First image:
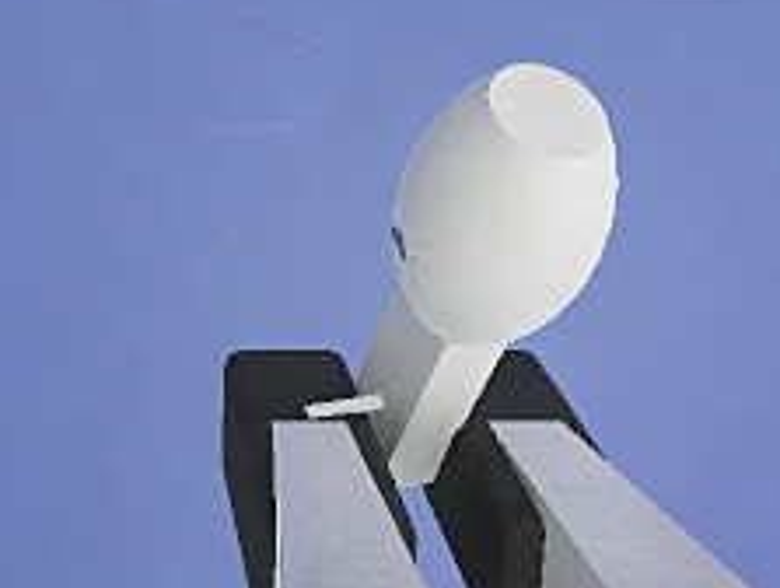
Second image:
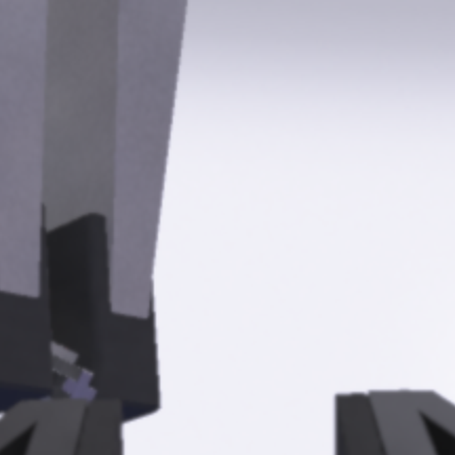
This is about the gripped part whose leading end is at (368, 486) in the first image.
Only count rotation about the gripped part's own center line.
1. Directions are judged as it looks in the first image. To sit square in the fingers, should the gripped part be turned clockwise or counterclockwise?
clockwise
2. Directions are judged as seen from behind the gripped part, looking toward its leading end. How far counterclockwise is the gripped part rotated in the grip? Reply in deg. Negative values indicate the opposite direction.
12.0
